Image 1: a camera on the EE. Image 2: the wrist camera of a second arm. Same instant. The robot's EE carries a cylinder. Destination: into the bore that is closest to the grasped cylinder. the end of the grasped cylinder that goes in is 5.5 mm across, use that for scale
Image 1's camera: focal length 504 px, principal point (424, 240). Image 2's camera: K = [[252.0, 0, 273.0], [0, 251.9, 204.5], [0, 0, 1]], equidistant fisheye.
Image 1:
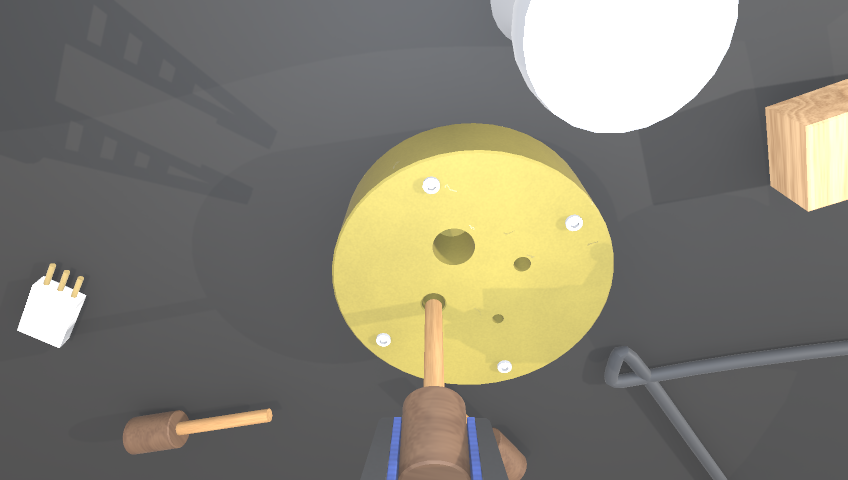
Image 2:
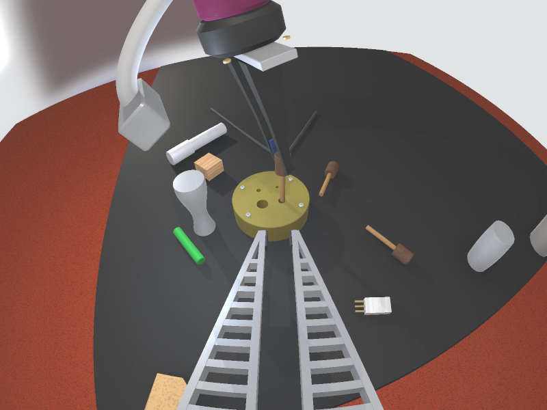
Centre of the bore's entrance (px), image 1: (433, 303)
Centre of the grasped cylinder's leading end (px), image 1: (433, 306)
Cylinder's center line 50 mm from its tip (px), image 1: (434, 433)
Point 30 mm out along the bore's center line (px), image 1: (433, 370)
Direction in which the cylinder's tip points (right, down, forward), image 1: [0.01, -0.49, 0.87]
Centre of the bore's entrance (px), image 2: (281, 200)
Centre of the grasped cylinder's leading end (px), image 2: (282, 200)
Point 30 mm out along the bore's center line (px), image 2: (282, 180)
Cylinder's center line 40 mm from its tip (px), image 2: (282, 173)
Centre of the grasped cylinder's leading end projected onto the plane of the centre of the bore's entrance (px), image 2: (282, 200)
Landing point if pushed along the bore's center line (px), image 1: (433, 305)
